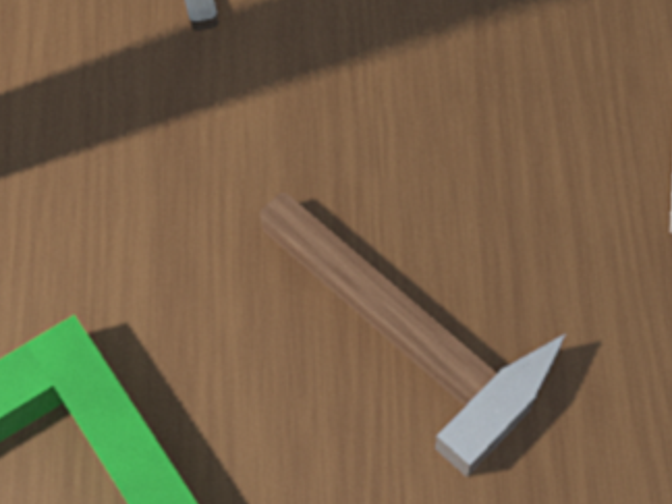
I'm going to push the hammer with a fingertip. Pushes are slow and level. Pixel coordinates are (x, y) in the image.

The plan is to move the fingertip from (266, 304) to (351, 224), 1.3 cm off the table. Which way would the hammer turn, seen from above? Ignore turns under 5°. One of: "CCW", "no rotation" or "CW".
CW
